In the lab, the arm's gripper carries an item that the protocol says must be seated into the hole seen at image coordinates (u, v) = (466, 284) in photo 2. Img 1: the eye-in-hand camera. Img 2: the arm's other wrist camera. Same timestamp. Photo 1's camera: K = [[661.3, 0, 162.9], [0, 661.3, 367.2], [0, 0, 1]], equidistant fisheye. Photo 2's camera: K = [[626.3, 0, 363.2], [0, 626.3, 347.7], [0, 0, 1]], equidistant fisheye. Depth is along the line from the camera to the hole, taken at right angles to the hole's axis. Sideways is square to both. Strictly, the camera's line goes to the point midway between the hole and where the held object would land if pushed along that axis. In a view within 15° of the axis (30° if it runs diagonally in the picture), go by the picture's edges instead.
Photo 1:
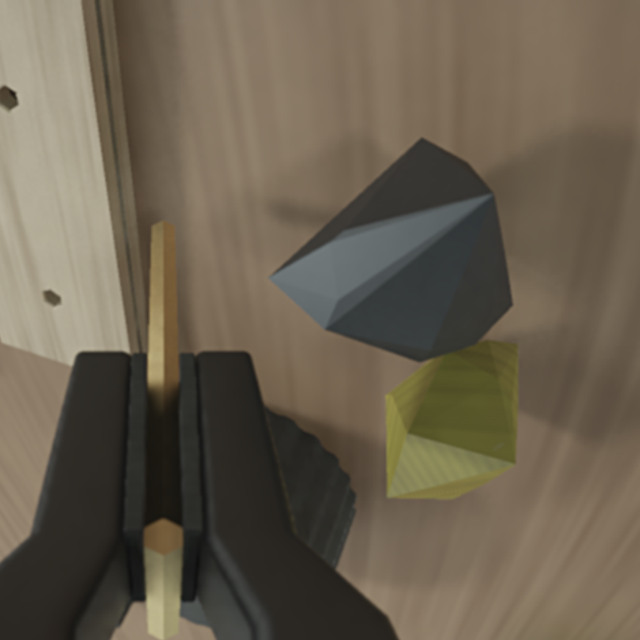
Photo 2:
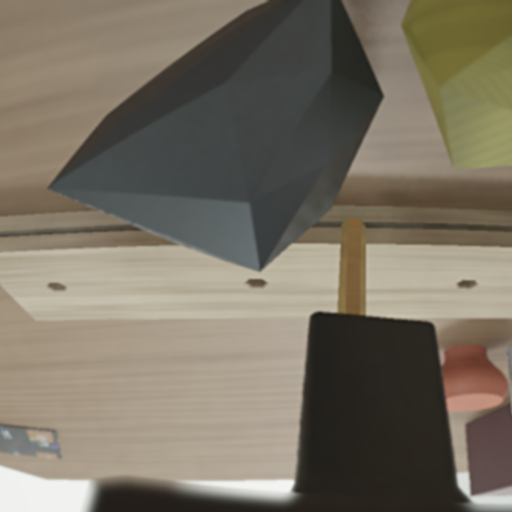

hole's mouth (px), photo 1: (52,299)
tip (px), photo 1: (163,230)
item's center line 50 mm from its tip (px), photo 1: (163,542)
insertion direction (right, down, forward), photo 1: [0.43, -0.69, 0.58]
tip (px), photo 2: (353,225)
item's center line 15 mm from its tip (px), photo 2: (352,287)
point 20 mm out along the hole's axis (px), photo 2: (476,382)
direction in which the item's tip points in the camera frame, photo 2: [0.00, -0.70, 0.71]
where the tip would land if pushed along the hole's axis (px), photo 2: (353,211)
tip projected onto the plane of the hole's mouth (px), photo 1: (171,220)
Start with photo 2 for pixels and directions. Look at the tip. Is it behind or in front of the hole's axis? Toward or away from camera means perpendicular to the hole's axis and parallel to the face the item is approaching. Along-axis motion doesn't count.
in front
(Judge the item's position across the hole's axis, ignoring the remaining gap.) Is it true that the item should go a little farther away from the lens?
Yes
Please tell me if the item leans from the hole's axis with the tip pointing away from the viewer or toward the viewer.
away
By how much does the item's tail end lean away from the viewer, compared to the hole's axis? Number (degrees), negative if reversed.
-26
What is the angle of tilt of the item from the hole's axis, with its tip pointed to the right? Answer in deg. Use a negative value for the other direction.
-1
